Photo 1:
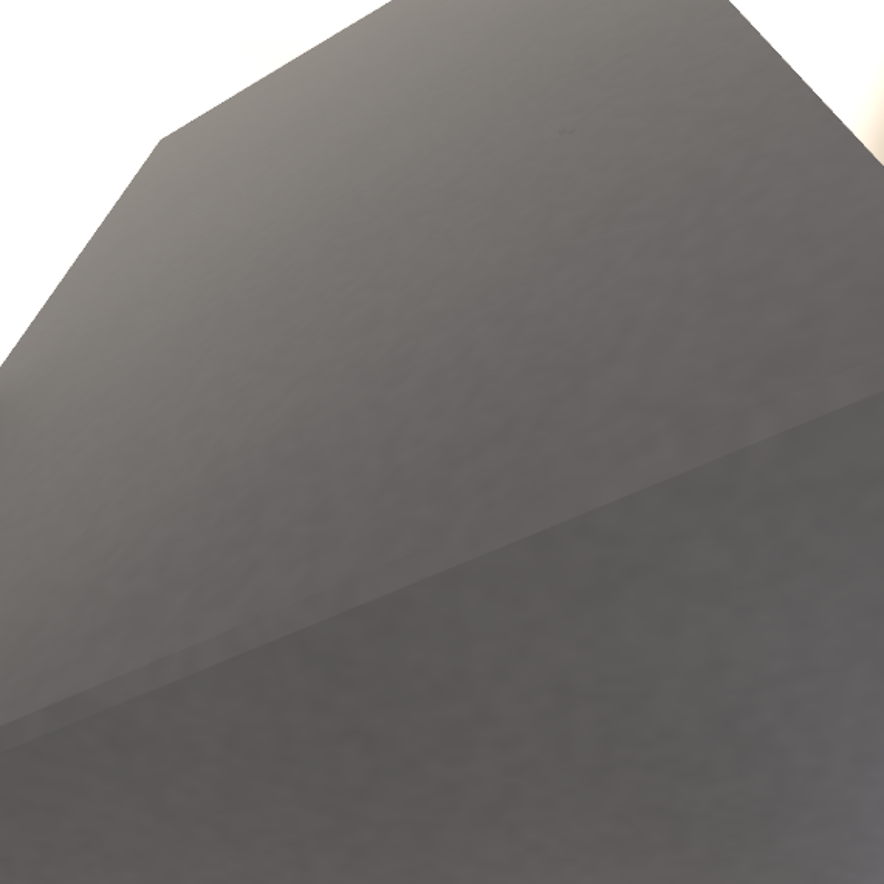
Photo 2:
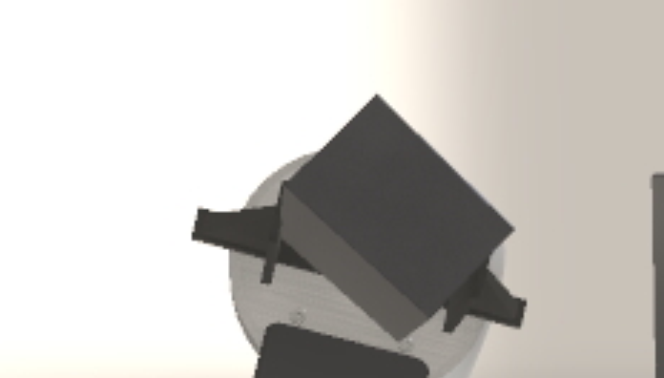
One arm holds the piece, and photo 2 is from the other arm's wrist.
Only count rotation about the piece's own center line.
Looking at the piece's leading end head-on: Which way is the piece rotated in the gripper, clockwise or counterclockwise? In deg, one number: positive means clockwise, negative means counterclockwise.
29
